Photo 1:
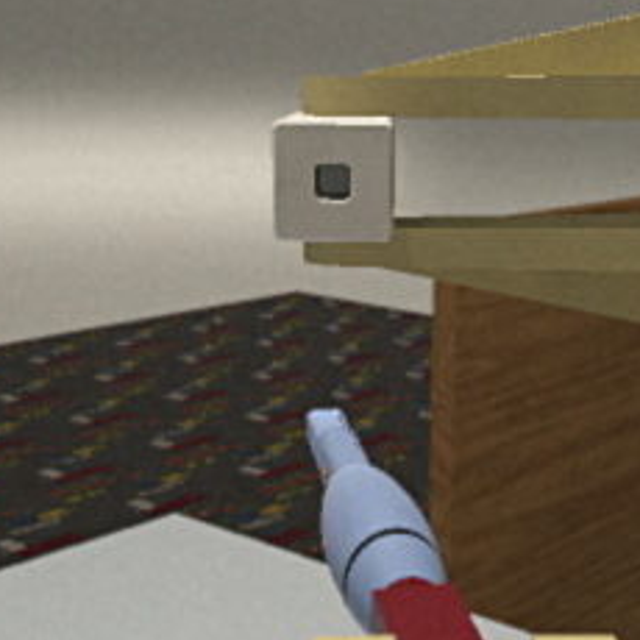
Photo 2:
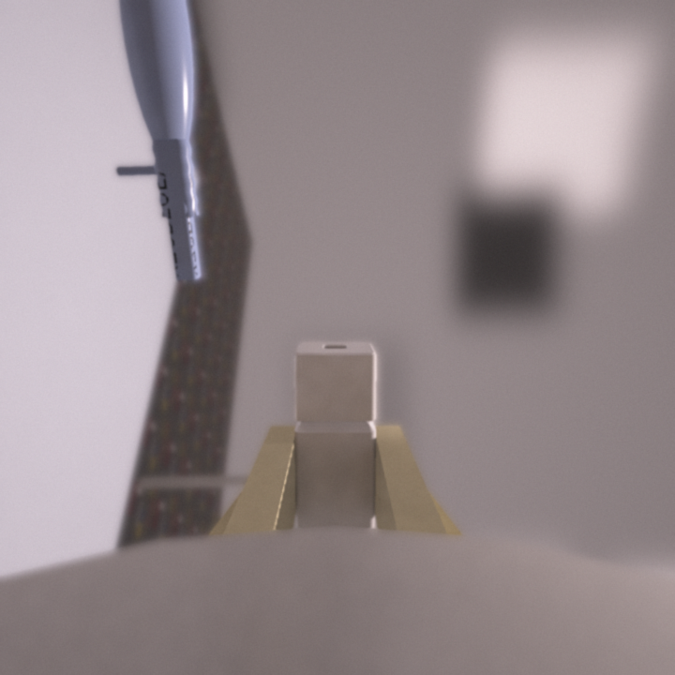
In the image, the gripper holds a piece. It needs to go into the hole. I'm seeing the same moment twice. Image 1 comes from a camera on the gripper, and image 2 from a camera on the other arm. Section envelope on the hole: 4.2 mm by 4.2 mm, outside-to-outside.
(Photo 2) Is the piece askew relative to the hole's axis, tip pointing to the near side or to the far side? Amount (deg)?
far side, 10°
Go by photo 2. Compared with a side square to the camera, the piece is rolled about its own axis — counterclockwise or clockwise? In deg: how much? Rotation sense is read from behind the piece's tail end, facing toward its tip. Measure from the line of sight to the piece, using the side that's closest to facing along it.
clockwise, 17°
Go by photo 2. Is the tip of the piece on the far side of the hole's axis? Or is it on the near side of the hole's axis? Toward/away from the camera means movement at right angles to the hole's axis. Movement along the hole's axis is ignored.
far side
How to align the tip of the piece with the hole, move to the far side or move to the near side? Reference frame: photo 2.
near side
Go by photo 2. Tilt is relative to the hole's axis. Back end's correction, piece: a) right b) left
a
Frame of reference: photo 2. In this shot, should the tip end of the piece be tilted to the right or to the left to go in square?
It should be tilted to the left.
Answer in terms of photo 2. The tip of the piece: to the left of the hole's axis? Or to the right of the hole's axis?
left
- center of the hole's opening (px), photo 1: (332, 181)
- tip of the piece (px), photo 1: (324, 426)
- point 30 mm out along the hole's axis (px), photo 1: (317, 206)
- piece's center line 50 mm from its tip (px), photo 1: (405, 608)
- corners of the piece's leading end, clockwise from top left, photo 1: (306, 410), (342, 408), (342, 442), (307, 444)
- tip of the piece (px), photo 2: (188, 278)
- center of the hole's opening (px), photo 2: (335, 346)
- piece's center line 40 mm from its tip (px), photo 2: (155, 19)
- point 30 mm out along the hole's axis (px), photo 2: (335, 175)
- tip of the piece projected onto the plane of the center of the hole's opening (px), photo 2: (191, 346)
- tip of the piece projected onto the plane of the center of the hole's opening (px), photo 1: (330, 401)
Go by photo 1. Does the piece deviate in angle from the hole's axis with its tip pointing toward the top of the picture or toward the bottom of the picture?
up
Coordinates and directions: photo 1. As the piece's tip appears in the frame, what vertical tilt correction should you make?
Tip tilted down
